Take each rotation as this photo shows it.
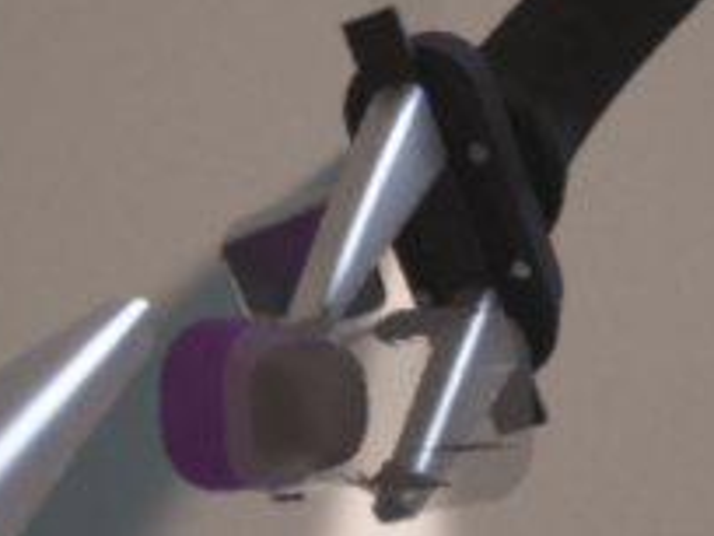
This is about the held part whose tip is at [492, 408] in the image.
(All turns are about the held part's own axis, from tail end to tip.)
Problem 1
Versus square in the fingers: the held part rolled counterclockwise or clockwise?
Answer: Clockwise
